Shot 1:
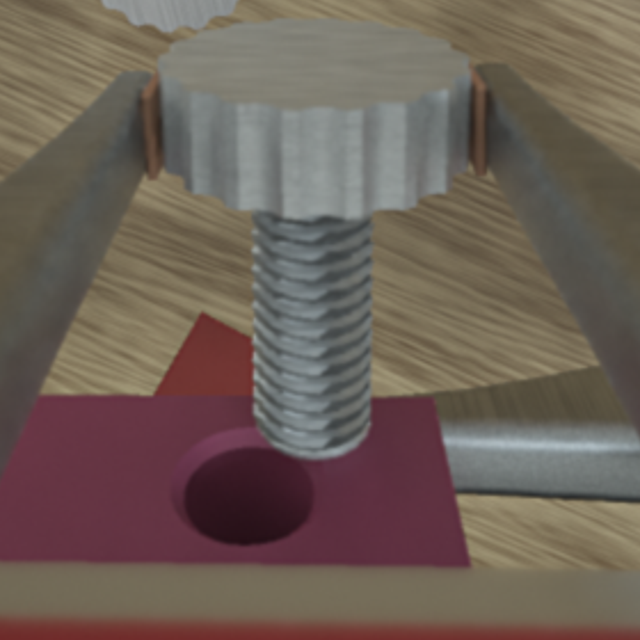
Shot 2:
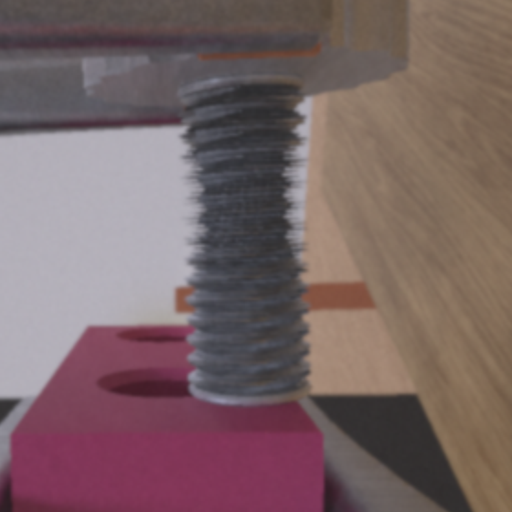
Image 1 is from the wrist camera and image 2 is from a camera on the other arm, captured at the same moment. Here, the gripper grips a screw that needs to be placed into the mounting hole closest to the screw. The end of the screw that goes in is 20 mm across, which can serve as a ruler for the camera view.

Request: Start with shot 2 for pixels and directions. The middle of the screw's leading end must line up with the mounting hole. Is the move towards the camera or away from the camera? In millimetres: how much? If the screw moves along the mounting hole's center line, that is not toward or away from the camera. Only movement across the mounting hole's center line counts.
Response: 9.1 mm away

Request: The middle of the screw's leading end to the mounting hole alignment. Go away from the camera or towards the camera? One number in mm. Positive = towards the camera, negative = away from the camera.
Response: -9.1

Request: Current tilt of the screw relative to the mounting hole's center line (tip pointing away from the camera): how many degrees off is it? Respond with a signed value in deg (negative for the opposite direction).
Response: 1

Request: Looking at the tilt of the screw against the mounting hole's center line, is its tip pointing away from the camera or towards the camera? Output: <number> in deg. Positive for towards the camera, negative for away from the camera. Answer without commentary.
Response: -1

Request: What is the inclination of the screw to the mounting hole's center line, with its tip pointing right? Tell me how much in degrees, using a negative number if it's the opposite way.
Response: 1

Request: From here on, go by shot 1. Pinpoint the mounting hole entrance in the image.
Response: (248, 481)

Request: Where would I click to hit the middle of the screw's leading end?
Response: (312, 419)

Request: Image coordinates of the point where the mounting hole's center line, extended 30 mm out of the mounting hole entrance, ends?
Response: (241, 300)

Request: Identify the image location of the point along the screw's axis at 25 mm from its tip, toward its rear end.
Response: (312, 283)

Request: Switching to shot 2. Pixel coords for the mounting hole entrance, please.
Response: (164, 381)

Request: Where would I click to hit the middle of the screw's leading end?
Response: (249, 391)

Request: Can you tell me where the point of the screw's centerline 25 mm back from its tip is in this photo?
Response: (245, 236)

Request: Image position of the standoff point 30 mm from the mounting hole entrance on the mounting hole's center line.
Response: (161, 210)

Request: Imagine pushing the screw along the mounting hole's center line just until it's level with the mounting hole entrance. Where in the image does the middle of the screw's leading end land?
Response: (249, 394)

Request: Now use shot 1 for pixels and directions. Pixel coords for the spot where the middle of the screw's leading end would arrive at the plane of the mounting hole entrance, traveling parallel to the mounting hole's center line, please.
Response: (312, 422)
